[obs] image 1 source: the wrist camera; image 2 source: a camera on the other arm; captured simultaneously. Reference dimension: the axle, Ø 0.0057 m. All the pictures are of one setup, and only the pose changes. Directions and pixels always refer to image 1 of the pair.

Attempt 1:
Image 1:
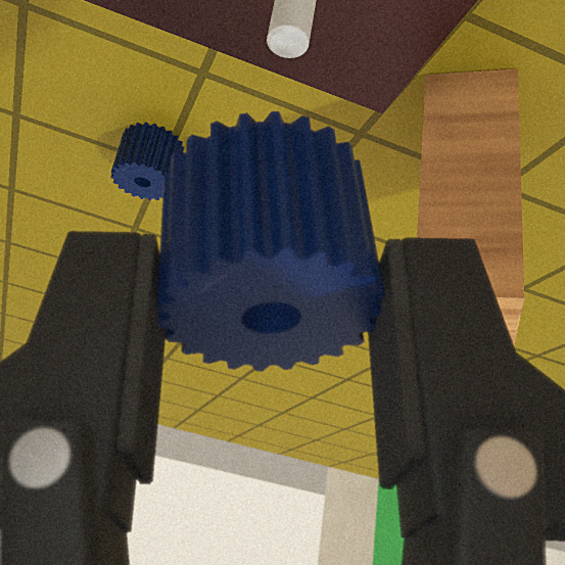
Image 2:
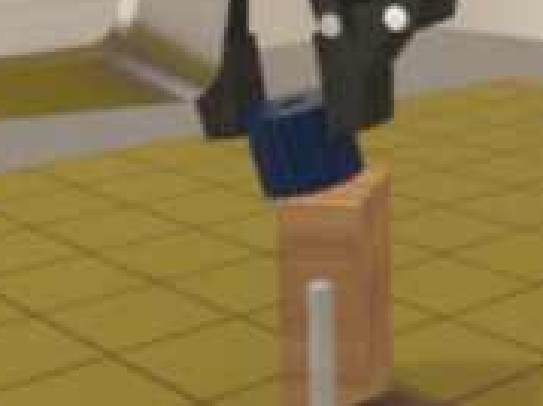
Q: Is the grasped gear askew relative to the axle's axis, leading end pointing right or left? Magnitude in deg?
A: 10.4° left
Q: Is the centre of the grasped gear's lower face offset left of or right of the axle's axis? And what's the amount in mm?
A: 0 mm
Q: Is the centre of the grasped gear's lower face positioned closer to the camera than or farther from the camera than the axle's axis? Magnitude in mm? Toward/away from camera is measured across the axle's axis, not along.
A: 1 mm closer
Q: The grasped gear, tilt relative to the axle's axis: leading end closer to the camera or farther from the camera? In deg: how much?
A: 9.5° farther
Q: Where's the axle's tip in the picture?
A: (287, 45)
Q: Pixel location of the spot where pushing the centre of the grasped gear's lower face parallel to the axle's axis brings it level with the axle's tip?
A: (290, 38)
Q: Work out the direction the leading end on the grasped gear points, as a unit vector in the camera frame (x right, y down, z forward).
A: [-0.04, -0.81, 0.58]

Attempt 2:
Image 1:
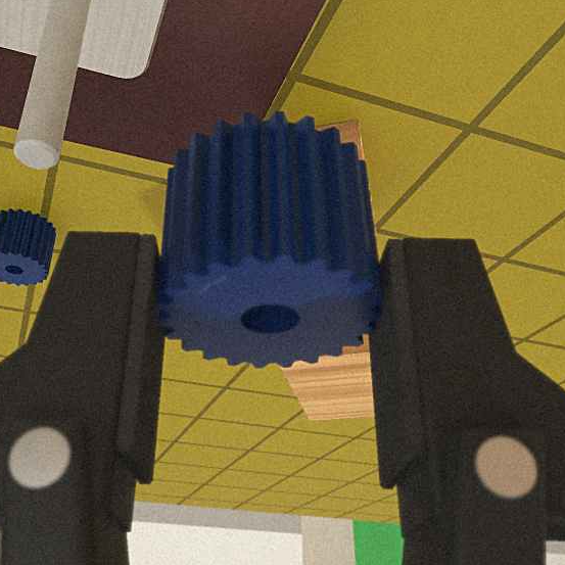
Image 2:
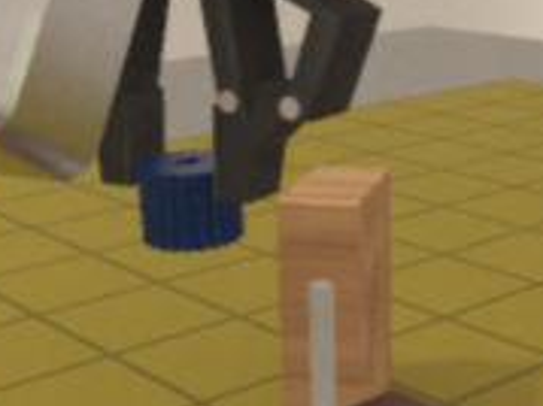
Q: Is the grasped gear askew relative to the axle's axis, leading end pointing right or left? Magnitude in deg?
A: 0.2° left
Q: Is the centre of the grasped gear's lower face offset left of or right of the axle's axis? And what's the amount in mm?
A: 28 mm right
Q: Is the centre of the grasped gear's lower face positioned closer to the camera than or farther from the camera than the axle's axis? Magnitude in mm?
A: 11 mm closer
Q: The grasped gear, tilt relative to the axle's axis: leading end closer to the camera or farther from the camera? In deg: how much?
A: 2.7° farther
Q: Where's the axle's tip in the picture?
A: (35, 157)
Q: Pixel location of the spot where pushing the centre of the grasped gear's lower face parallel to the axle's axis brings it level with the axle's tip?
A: (266, 130)
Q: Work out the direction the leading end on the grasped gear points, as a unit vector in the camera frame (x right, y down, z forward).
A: [0.00, -0.83, 0.55]

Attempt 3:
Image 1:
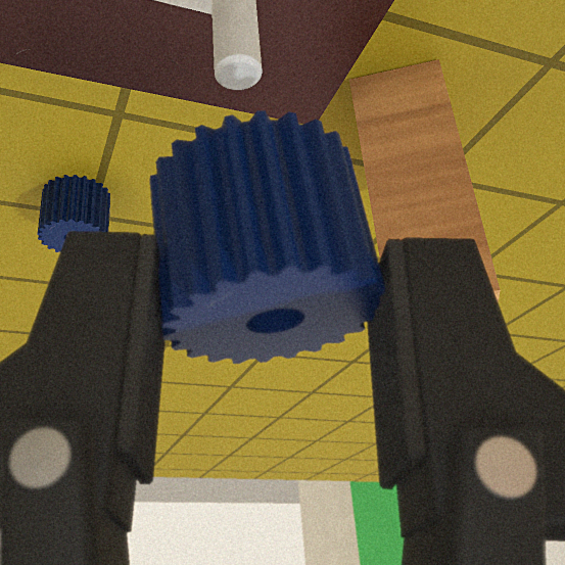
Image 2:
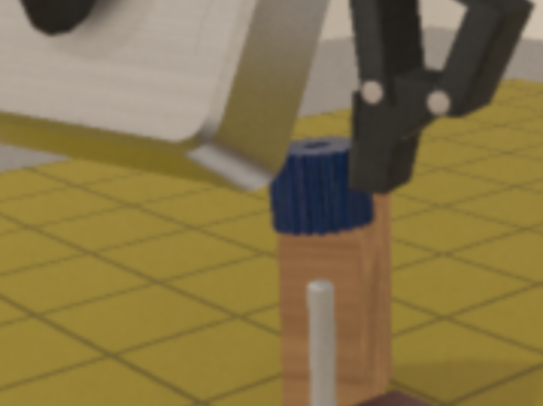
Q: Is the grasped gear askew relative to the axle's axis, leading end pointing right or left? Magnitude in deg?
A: 5.0° left
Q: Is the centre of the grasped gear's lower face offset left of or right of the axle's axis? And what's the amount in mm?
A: 1 mm right
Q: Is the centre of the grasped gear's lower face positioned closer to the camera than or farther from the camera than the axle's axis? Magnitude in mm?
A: 3 mm farther
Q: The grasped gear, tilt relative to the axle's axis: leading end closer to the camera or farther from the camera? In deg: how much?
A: 0.8° closer
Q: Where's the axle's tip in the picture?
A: (238, 76)
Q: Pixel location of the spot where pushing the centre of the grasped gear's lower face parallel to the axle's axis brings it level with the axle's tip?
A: (245, 95)
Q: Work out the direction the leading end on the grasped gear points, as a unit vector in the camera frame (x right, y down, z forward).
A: [-0.14, -0.87, 0.47]

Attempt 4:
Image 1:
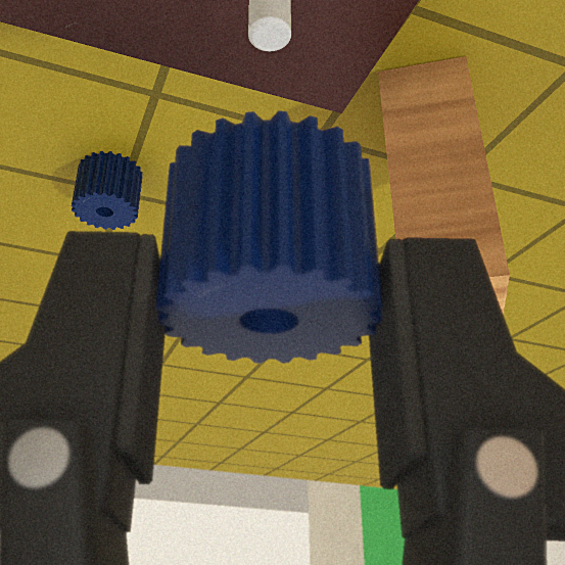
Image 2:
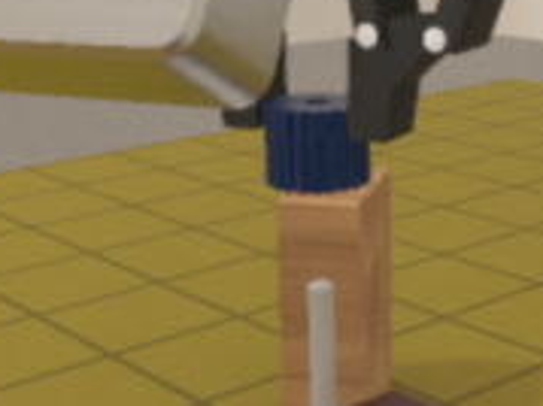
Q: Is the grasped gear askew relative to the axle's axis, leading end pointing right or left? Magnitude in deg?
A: 0.0°
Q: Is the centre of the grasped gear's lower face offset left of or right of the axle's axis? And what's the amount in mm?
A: 0 mm
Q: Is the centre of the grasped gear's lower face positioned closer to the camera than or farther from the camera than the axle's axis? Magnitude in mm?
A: 0 mm
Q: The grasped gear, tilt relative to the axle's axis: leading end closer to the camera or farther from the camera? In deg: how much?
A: 0.0°
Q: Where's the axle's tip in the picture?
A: (269, 37)
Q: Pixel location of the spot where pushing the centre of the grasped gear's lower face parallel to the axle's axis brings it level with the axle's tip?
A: (269, 37)
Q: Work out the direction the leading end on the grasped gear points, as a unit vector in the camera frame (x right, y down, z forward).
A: [0.02, -0.87, 0.49]

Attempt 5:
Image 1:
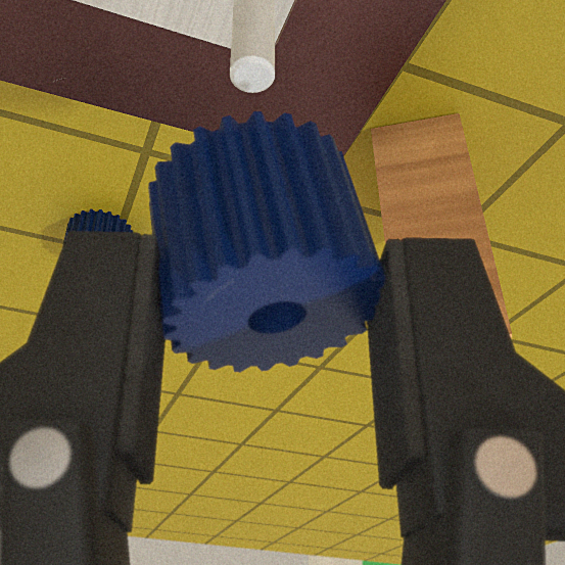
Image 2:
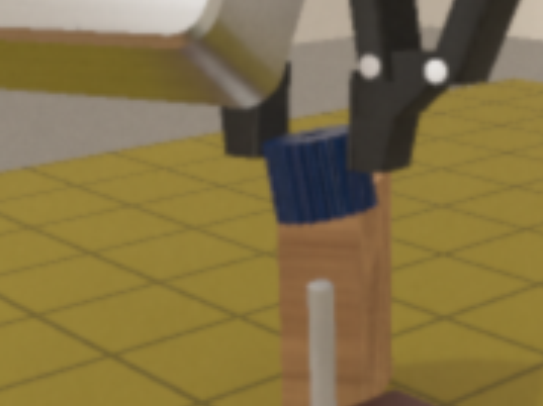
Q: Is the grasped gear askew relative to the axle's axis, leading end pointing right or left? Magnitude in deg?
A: 10.5° left
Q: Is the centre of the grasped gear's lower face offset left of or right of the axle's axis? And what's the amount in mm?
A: 0 mm
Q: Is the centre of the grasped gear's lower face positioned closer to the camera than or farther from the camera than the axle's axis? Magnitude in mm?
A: 3 mm farther
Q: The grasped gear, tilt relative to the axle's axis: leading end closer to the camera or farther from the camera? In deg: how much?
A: 0.2° farther
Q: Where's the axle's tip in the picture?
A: (252, 77)
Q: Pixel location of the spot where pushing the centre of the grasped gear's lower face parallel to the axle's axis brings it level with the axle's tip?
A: (250, 97)
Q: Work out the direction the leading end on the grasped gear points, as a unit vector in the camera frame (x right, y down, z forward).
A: [-0.17, -0.81, 0.57]
